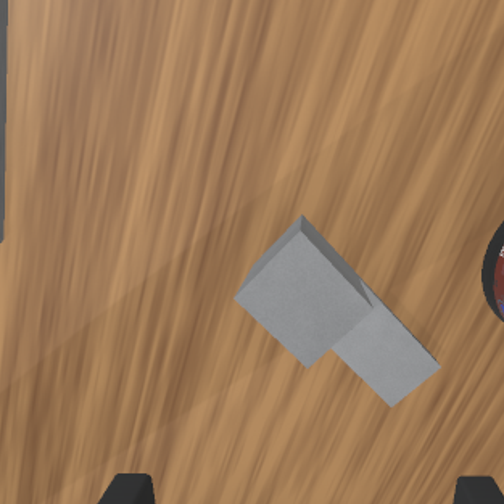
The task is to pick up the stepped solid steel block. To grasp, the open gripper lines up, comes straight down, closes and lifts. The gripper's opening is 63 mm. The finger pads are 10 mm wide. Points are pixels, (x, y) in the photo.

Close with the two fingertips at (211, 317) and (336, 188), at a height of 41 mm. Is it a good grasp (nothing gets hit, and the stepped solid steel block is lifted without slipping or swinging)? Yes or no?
Yes
